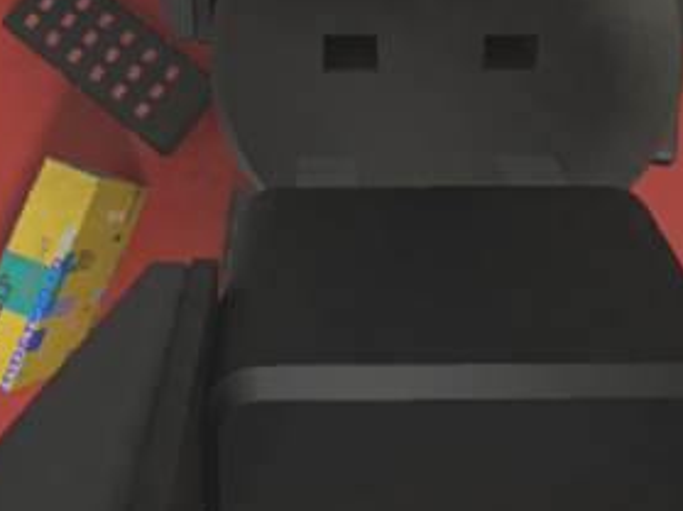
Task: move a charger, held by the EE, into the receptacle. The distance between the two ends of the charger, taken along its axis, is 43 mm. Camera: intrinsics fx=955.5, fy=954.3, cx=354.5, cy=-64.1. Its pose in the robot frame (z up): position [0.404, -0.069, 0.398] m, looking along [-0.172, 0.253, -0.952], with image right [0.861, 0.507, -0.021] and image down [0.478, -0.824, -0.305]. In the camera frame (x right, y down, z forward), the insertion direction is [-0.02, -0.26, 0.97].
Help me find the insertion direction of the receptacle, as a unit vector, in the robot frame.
[-0.31, 0.45, -0.84]
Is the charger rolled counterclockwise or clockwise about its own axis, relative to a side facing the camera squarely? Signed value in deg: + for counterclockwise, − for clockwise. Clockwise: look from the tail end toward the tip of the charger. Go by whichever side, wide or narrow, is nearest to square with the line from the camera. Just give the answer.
-11
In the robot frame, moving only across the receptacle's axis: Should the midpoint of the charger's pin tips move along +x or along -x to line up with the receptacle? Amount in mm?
+x, 1 mm
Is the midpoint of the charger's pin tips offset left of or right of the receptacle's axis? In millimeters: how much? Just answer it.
Left, 4 mm
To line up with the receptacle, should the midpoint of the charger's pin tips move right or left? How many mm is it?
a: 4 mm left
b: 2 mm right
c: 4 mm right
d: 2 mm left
c
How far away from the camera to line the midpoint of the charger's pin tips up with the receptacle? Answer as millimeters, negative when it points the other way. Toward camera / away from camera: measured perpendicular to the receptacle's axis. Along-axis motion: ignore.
-3
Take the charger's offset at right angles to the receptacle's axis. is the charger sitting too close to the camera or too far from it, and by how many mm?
too far from the camera, 3 mm
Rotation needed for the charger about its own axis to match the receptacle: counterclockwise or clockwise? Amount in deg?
0°
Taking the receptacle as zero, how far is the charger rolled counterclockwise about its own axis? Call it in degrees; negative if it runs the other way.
0
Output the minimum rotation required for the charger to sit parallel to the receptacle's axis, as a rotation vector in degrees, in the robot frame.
[0, 0, 0]
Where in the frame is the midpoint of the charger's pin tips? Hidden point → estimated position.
[426, 169]
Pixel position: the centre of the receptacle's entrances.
[431, 53]
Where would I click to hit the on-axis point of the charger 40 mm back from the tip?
[478, 444]
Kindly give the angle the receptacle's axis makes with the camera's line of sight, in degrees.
23°
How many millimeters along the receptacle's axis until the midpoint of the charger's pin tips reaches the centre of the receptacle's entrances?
25 mm
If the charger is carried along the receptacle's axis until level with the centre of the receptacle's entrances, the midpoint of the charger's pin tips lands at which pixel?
[408, 78]
